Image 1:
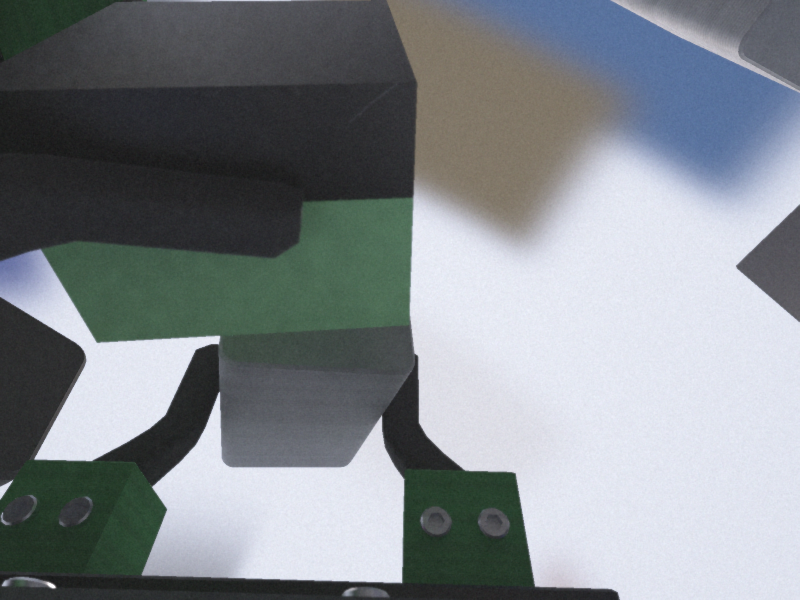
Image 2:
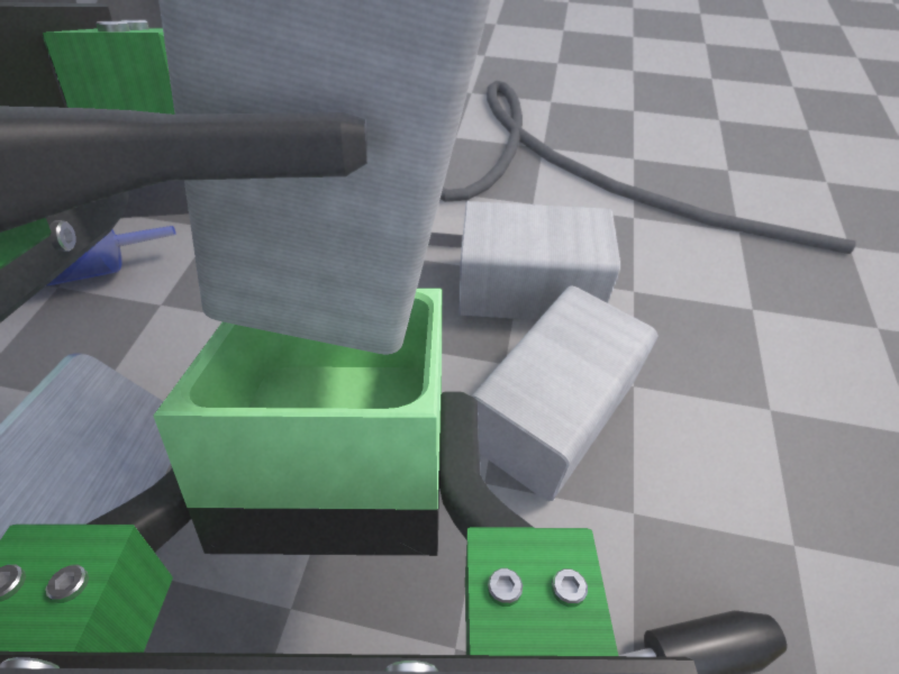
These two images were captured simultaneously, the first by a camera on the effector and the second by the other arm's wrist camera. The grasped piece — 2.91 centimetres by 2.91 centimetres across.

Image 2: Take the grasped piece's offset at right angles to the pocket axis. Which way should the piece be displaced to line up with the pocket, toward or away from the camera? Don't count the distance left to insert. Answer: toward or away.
toward

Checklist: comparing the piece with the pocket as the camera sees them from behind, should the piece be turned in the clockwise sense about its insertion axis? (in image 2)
No

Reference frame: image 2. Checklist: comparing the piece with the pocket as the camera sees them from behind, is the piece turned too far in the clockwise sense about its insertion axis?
Yes

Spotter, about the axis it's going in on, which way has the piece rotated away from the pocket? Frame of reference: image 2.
Clockwise

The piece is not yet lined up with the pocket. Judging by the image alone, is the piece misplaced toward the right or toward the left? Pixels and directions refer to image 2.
Toward the right

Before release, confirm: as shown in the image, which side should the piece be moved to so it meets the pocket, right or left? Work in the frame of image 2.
Left

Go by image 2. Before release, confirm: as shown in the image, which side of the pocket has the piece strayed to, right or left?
Right

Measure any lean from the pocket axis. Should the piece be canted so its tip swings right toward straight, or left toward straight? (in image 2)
Right

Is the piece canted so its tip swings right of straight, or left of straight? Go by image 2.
Left

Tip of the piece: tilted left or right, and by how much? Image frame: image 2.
Left by 9°

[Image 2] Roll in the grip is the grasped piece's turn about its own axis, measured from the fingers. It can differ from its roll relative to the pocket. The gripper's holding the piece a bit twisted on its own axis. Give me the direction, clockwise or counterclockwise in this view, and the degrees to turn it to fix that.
Counterclockwise, 6°

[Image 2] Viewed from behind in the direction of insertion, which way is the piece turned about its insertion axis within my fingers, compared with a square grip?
Clockwise

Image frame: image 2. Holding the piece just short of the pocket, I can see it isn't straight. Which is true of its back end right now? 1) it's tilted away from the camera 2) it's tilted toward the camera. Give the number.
2

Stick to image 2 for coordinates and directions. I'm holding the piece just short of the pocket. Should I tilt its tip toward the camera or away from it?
Toward the camera.

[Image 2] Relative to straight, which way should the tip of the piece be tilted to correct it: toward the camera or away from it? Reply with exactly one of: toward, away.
toward
